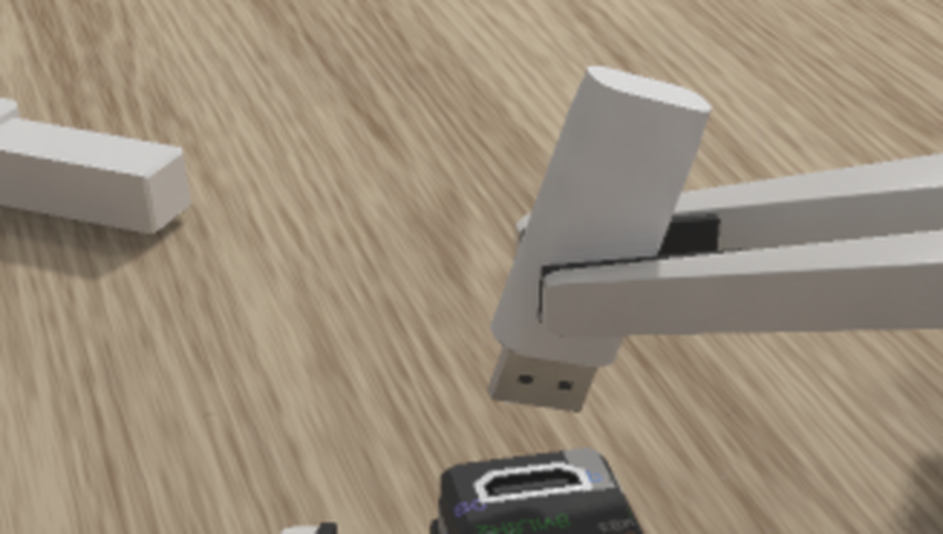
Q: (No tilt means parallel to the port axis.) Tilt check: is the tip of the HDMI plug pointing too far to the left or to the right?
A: left

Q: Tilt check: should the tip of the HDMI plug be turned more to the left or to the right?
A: right

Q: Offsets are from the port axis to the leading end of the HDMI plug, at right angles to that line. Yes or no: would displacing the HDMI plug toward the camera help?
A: Yes

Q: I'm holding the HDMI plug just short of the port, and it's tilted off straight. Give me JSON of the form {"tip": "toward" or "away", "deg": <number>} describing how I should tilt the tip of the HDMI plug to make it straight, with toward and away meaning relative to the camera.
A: {"tip": "away", "deg": 5}

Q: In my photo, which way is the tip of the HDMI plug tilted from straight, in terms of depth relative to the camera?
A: Toward the camera

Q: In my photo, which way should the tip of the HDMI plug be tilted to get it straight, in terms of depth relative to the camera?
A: Away from the camera
